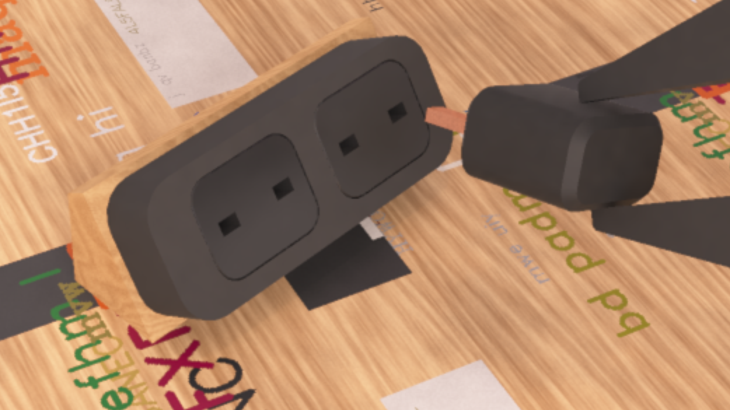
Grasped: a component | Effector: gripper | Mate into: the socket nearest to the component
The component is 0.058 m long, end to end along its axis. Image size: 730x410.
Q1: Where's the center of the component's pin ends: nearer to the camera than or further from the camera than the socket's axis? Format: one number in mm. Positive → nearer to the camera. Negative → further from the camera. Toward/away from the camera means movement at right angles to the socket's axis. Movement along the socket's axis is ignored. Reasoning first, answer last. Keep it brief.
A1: Tip at (458, 112), socket at (373, 128)
Gap along the axis ≈ 42.2 mm
Pushed straight in, it lands at (364, 116)
Its miss has a component of 8.3 px nearer to the camera
Scale that way ≈ 2.51 px/mm
Offset = 8.3 / 2.51 = 3.3 mm
Final answer: 3.3
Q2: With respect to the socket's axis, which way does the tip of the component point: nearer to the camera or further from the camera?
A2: nearer
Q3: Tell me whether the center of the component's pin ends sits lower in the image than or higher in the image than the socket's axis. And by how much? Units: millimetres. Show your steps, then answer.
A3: Tip at (458, 112), socket at (373, 128)
Gap along the axis ≈ 42.2 mm
Pushed straight in, it lands at (364, 116)
Its miss has a component of 12.2 px toward the top of the picture
Scale that way ≈ 3.24 px/mm
Offset = 12.2 / 3.24 = 3.8 mm
Final answer: 3.8 mm higher
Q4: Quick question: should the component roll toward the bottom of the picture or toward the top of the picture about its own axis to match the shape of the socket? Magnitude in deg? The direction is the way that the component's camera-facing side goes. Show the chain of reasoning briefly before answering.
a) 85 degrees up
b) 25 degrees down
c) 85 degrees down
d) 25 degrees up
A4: Across its tip, its midline runs from (457, 118) to (459, 105)
Matched to the socket, that would run from (459, 118) to (457, 106)
So it's rolled about 25° toward the top of the picture
Final answer: b
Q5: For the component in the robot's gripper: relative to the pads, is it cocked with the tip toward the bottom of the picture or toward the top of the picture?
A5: up
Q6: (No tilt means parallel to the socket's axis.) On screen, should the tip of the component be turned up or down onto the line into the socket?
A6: down
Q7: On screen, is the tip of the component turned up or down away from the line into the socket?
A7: up
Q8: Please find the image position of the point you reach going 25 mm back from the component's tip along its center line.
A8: (525, 133)
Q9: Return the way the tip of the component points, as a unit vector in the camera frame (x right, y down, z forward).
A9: [-0.65, -0.27, 0.71]
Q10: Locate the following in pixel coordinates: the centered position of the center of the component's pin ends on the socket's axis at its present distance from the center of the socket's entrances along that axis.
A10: (467, 124)
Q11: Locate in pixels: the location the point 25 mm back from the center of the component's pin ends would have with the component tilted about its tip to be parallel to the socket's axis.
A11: (520, 108)
